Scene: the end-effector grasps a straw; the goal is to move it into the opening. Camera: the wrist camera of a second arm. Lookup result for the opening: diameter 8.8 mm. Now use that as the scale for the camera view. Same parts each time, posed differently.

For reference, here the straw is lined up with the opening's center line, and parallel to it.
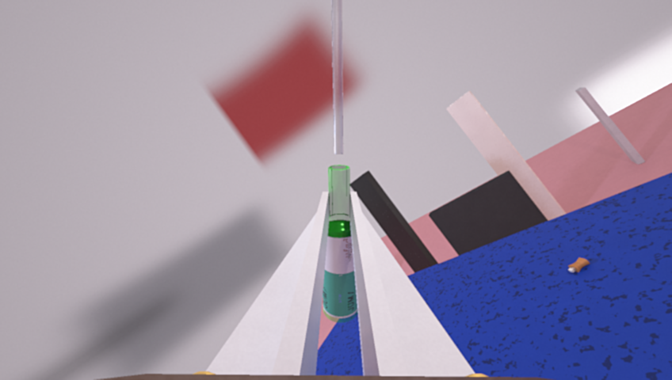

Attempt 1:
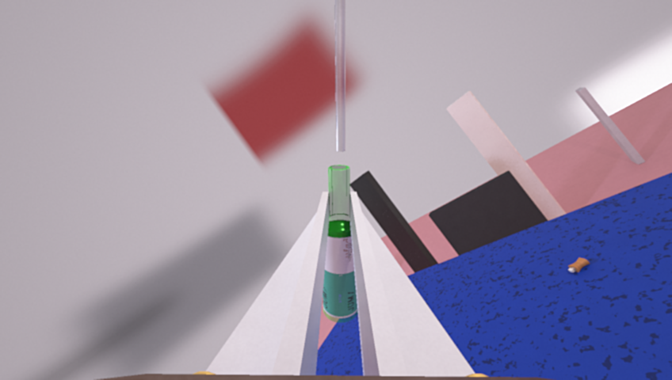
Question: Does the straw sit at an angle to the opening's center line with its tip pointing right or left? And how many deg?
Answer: 0°

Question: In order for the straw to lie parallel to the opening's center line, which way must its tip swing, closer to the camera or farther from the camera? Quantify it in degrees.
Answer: 0°
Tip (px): (340,150)
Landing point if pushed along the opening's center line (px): (341,166)

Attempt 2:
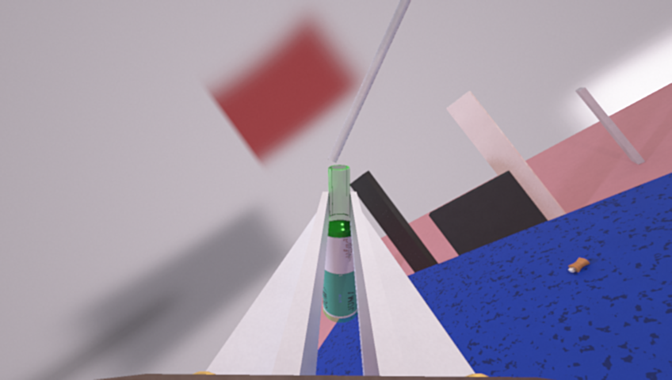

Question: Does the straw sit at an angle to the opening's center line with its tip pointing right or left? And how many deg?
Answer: Left, 26°

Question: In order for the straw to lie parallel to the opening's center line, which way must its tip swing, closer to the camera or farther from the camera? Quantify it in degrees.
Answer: Farther, 7°
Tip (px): (332,160)
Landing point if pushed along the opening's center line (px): (332,167)

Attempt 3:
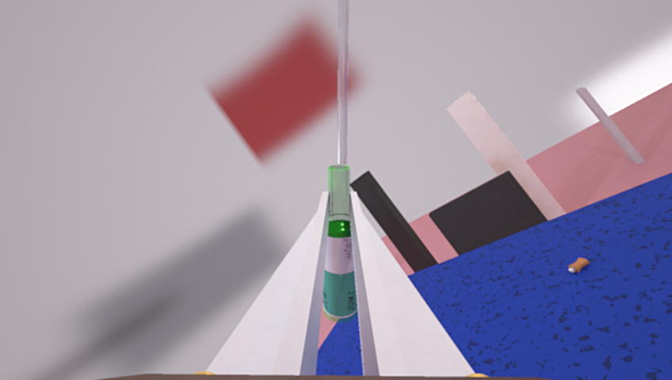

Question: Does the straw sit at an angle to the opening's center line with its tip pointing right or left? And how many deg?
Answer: Left, 1°

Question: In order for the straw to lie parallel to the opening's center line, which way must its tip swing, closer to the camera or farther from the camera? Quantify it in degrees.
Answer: Farther, 4°
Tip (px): (342,163)
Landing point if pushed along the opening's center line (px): (342,167)

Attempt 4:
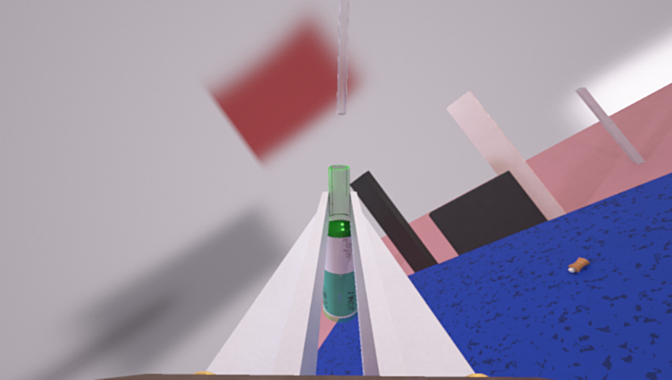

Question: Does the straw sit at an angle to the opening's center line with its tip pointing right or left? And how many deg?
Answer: Left, 2°

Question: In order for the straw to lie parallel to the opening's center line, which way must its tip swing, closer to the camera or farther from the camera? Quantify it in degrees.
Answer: Farther, 14°
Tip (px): (341,114)
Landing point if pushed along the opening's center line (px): (342,166)

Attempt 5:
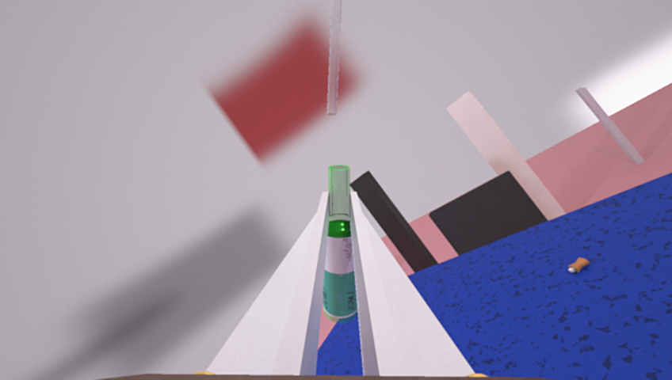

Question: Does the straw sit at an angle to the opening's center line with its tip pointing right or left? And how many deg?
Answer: Left, 4°

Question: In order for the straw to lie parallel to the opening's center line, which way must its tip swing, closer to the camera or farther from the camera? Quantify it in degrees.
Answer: Farther, 14°
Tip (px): (331,114)
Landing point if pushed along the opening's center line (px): (332,167)
